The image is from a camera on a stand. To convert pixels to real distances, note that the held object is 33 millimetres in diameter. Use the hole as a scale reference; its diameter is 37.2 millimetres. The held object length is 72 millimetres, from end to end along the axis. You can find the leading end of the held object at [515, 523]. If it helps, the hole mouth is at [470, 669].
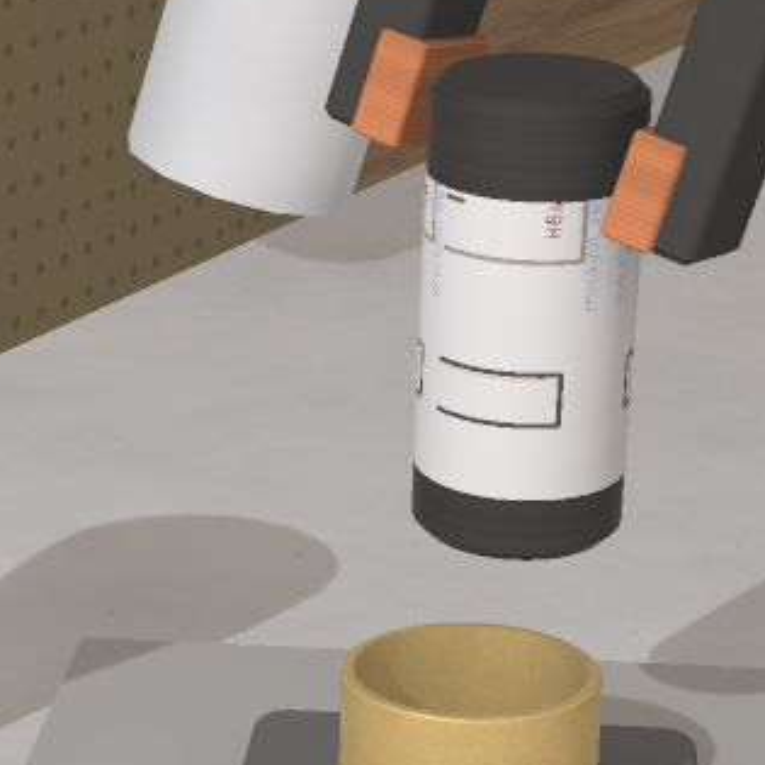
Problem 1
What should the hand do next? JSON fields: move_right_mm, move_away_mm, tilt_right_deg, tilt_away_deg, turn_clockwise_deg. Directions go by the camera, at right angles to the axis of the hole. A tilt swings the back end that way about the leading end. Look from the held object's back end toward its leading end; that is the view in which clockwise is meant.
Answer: {"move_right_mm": -6.3, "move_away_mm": -10.8, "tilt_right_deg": -1, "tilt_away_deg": 3, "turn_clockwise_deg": 0}
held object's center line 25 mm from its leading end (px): [523, 375]
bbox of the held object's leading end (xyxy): [424, 489, 606, 560]
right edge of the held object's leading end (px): [607, 528]
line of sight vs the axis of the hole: 68 deg
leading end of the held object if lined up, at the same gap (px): [474, 545]
